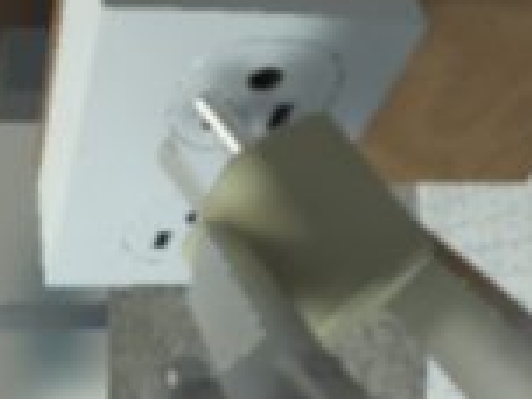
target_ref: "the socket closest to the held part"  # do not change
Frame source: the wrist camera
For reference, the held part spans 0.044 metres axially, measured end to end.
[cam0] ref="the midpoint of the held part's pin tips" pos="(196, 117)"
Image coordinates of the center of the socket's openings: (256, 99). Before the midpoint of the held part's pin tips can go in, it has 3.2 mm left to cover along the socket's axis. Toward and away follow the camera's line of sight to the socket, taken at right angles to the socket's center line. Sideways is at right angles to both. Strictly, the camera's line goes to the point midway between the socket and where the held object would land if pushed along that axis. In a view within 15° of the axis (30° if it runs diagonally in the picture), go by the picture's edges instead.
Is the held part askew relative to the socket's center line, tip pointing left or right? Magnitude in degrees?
Left, 25.0°
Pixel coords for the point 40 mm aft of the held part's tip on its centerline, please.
(336, 301)
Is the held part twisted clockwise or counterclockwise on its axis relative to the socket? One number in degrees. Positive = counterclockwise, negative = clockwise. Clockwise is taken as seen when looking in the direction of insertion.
-1.6
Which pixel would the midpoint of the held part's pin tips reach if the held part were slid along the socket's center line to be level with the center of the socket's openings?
(193, 102)
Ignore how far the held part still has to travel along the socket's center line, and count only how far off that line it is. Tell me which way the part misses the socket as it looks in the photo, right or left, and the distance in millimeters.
Left, 11.2 millimeters
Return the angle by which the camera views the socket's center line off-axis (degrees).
55.4°
